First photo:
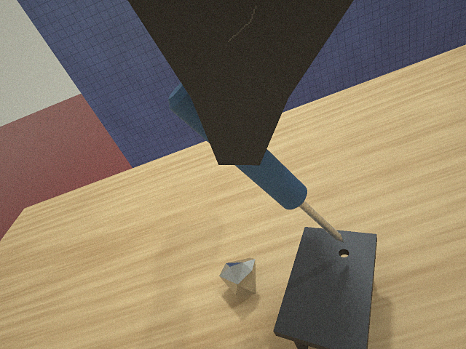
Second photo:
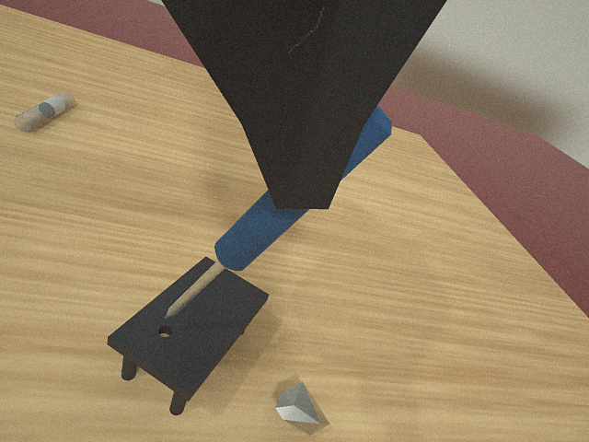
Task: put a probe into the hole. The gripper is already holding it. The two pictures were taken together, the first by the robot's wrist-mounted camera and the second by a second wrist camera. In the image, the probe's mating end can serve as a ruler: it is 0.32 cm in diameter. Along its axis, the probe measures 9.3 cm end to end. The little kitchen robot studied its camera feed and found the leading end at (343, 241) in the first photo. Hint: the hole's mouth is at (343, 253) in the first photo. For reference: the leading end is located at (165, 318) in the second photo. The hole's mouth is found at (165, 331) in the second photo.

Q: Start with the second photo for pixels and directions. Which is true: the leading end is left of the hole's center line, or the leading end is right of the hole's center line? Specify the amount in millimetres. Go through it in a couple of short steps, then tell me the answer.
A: Leading end at (165, 318), hole at (165, 331)
Gap along the axis ≈ 7.4 mm
Pushed straight in, it lands at (162, 331)
Its miss has a component of 2.5 px left
Scale that way ≈ 3.05 px/mm
Offset = 2.5 / 3.05 = 0.8 mm
Answer: left, 0.8 mm
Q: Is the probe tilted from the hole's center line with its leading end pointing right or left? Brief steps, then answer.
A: Leading end at (165, 318)
50 mm back along its center line: (261, 225)
If it were straight, that would be at (190, 195)
The difference has a component of 75.8 px right
At about 3.8 px/mm, that's 75.8 / 3.8 = 19.9 mm
Its back end leans asin(19.9 / 50) = 23° that way, so its leading end points left
Answer: left
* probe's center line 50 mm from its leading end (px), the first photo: (271, 175)
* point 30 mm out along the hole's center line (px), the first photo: (334, 206)
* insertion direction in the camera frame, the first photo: [0.33, 0.76, 0.56]
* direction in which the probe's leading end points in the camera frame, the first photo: [0.68, 0.58, 0.45]
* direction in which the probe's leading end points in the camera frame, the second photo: [-0.67, 0.62, 0.41]
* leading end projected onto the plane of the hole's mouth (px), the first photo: (345, 252)
